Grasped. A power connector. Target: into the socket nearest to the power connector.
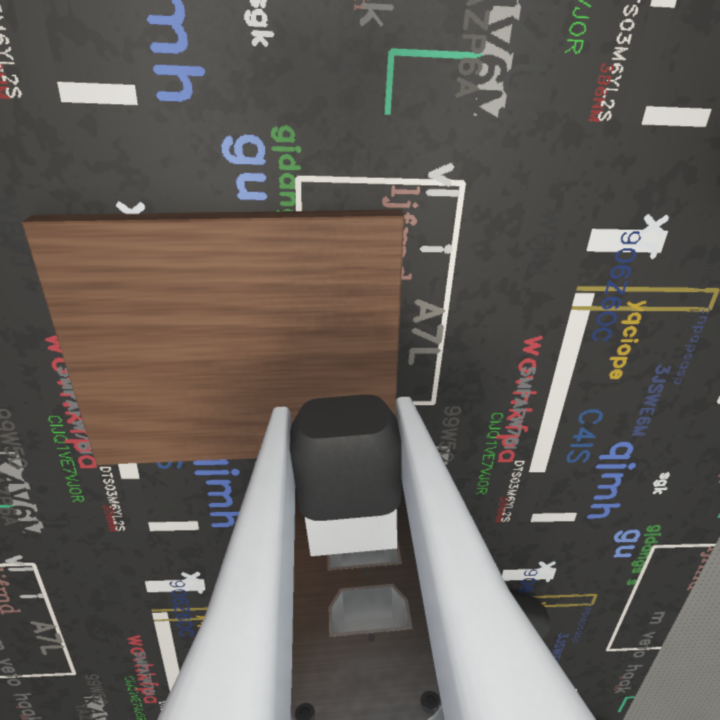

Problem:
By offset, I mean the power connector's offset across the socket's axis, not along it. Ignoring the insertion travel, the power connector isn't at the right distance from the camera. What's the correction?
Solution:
Move it farther from the camera.

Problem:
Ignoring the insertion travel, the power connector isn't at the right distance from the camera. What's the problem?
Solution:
It's too close to the camera.

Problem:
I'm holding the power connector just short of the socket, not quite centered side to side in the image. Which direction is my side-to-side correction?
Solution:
Rightward.

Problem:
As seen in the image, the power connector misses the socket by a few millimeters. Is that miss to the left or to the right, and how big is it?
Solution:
To the left, 3.4 mm

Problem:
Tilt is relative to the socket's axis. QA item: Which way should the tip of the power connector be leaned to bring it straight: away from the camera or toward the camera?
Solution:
The tip should be leaned 4° toward the camera.

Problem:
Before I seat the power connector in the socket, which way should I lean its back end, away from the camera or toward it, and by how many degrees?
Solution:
Away from the camera, by 4 degrees.

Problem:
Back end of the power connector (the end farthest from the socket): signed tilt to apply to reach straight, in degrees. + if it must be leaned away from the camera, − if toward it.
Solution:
4°
